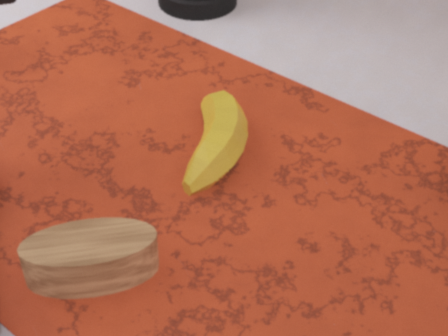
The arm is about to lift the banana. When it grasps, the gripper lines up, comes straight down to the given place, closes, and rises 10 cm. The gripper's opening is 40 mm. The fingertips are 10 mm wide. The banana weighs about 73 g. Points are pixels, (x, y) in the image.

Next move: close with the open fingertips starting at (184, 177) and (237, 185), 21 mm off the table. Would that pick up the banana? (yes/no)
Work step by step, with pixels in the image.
Way in: clear.
Between the pads: nothing. They close 8 mm to the side of it.
Answer: no
